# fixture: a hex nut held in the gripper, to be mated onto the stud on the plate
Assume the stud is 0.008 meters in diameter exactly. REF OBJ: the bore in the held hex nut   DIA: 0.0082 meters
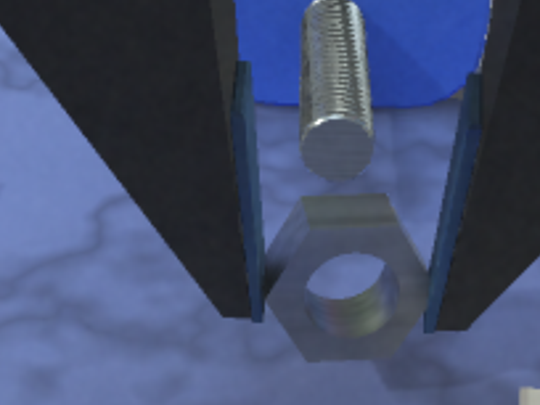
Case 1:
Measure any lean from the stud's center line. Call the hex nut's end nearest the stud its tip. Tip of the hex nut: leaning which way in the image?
Left
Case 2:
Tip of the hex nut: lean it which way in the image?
Right
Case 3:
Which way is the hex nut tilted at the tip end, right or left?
Left
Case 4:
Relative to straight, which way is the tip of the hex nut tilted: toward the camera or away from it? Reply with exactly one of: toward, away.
away
